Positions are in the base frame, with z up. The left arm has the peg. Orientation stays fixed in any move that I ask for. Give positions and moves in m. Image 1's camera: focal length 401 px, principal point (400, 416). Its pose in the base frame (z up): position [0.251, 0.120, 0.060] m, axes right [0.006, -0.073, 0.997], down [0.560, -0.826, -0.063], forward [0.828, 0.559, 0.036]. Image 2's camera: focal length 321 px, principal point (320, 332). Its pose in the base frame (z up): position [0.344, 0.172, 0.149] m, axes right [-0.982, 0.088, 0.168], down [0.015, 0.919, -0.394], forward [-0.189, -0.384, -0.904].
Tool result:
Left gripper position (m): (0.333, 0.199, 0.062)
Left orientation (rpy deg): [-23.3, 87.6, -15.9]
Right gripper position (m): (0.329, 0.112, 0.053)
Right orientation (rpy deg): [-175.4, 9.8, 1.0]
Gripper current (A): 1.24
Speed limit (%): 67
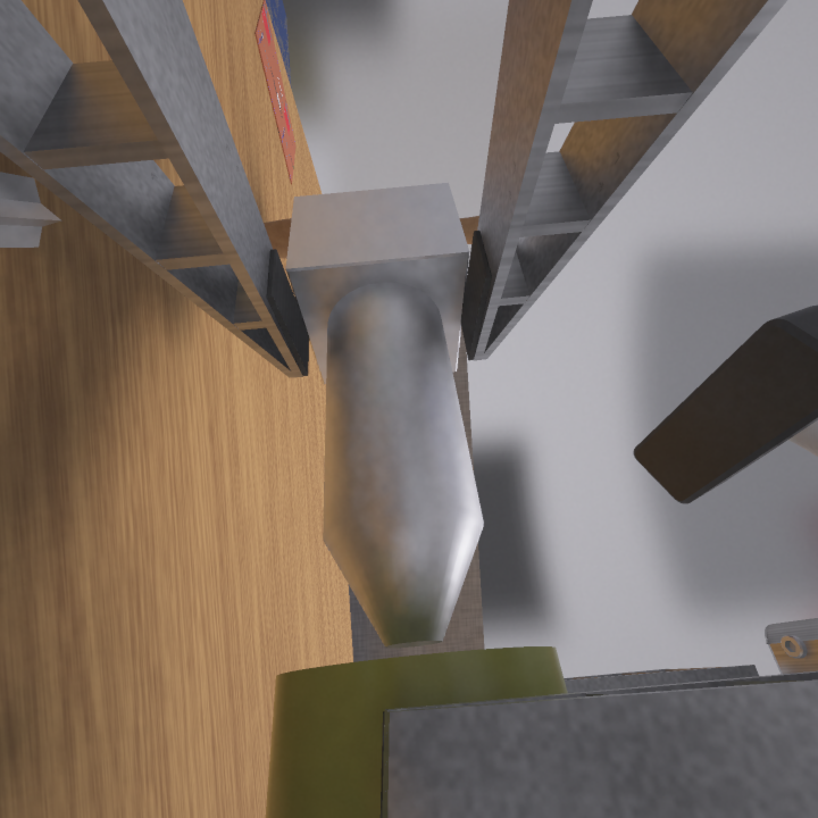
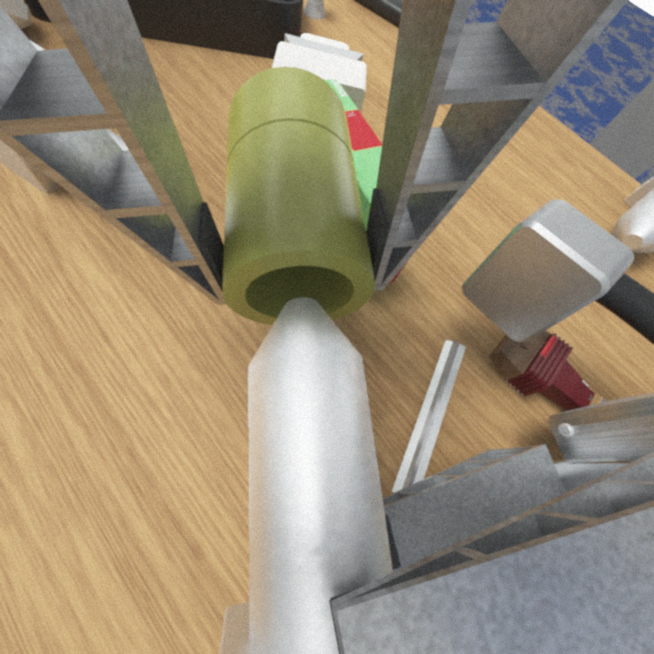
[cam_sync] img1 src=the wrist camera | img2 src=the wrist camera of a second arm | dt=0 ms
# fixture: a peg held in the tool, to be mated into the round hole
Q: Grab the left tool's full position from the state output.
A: (0.333, 0.199, 0.062)

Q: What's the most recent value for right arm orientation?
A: [-175.4, 9.8, 1.0]

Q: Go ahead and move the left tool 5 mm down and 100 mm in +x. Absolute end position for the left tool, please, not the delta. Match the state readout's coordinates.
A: (0.433, 0.199, 0.057)
